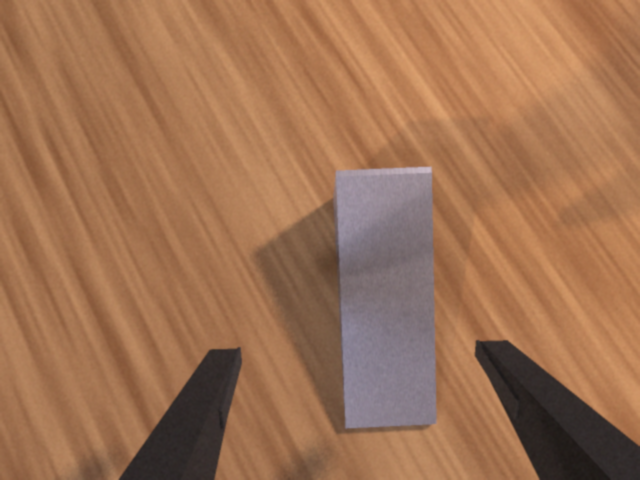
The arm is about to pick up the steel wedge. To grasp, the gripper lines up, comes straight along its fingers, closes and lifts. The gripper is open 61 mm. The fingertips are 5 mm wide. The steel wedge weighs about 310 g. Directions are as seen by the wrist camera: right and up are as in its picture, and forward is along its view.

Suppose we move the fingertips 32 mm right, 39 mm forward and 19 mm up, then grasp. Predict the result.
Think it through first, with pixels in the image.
Open fingertips: (353, 271) and (528, 266)
Their height above the table: 8 mm
Way in: a finger hits the steel wedge at (354, 290).
Answer: A finger hits the steel wedge on the way in.
